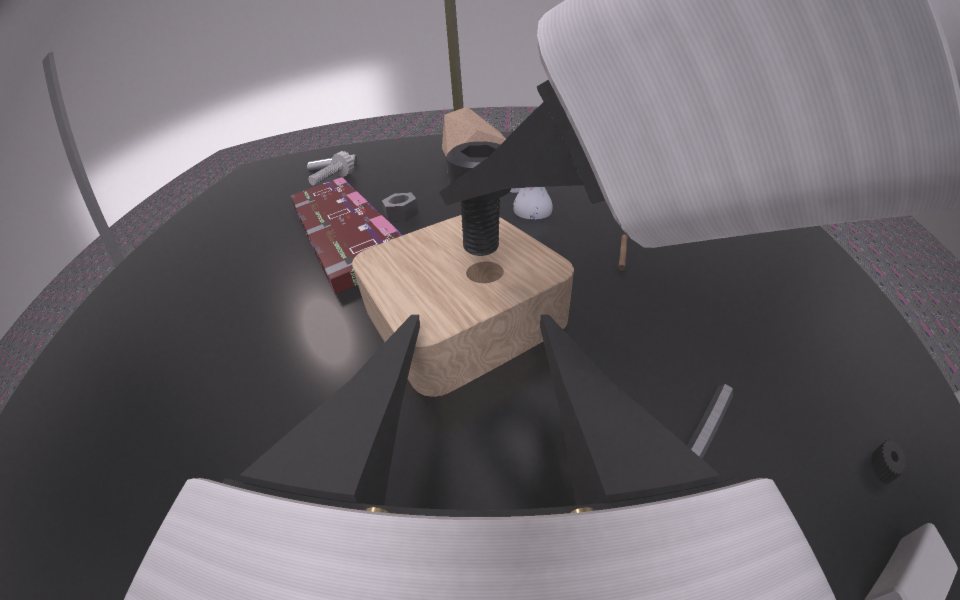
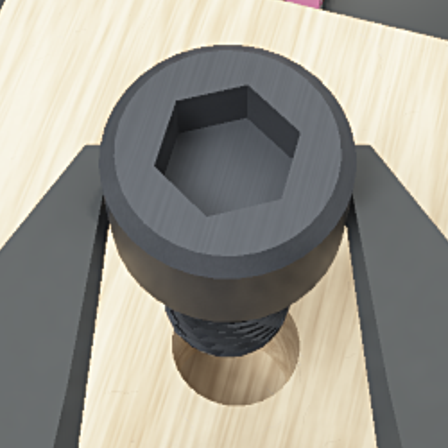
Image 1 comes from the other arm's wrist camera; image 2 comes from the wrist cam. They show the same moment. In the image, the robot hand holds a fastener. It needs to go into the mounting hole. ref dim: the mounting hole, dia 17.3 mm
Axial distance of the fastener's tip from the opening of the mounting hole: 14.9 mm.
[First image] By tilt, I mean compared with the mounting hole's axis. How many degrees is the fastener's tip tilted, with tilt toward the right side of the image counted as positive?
-3°

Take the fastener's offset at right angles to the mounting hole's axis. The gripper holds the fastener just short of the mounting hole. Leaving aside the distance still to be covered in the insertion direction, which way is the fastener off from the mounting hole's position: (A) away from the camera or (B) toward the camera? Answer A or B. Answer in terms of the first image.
B

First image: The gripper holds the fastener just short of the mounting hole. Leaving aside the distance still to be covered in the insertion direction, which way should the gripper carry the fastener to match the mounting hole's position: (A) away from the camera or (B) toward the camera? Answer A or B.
A

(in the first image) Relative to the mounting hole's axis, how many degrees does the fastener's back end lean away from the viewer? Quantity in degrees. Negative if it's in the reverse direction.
-5

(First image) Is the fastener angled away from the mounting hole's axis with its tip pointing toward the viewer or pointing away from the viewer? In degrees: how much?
Away, 5°

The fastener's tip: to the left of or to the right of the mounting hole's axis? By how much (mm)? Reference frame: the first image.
Left, 1.1 mm

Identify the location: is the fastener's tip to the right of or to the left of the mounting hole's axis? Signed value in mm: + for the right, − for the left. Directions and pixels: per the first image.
-1.1
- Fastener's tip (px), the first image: [480, 245]
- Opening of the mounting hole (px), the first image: [484, 271]
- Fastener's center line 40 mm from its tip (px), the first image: [479, 160]
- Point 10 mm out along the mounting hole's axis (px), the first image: [483, 253]
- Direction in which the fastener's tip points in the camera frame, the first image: [0.01, 0.71, 0.70]
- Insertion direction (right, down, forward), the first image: [0.06, 0.77, 0.64]
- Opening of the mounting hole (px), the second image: [235, 343]
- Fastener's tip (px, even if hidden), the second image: [227, 298]
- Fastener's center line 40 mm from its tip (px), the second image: [227, 165]
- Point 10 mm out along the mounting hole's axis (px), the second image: [238, 314]
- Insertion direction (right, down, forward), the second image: [-0.03, 0.54, 0.84]
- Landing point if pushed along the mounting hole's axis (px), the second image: [224, 343]
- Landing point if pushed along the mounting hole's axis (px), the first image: [482, 273]

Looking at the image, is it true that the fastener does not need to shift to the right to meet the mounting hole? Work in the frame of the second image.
No

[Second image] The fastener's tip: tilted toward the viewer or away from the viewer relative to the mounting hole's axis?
Away

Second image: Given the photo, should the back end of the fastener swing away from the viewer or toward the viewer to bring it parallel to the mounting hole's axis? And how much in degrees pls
Away, 5°
